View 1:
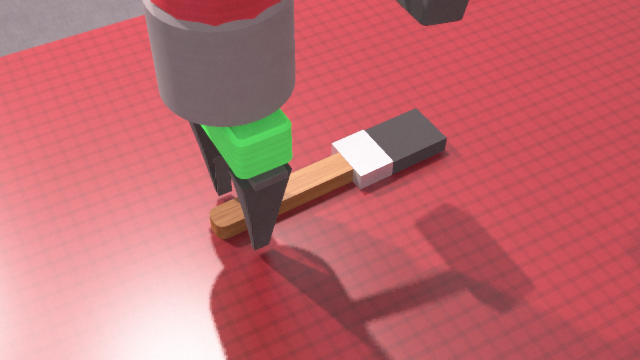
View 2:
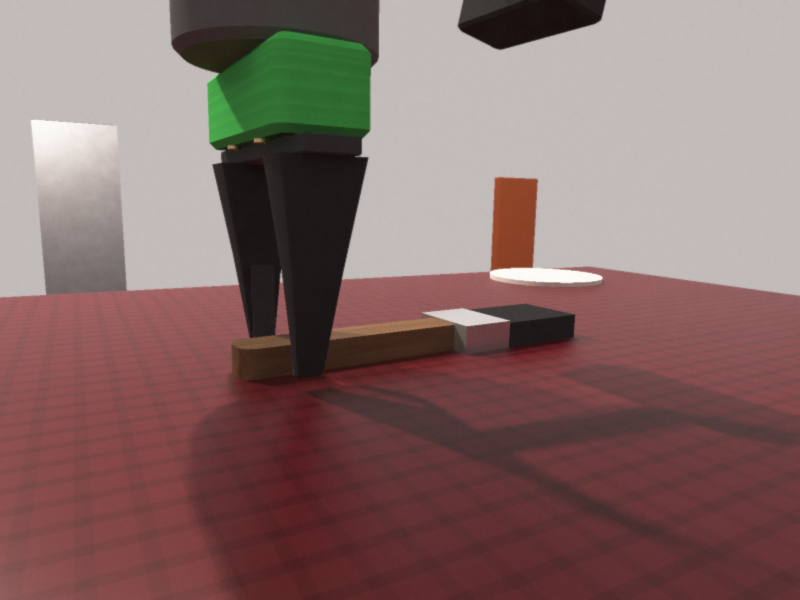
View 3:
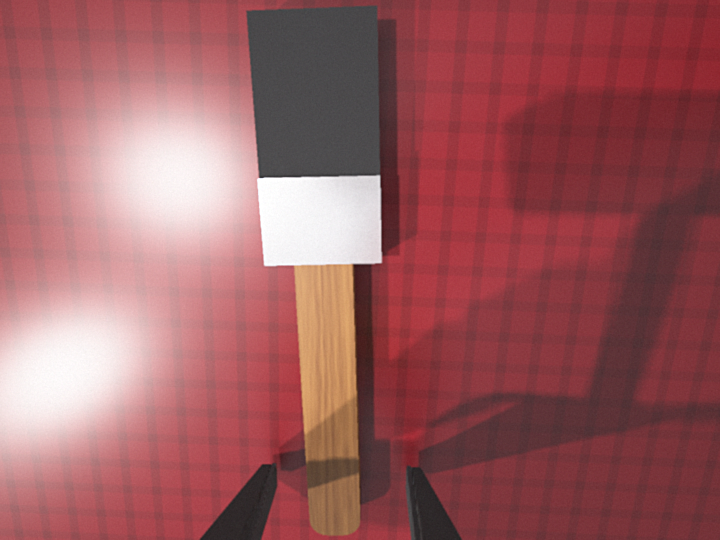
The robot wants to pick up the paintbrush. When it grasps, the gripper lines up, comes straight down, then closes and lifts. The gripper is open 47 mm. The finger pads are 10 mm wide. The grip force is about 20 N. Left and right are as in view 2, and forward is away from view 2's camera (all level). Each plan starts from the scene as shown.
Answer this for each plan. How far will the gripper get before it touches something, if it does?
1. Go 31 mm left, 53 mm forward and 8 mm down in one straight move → About 18 mm
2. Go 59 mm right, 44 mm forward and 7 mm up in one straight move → All the way
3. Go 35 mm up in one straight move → All the way
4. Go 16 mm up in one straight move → All the way
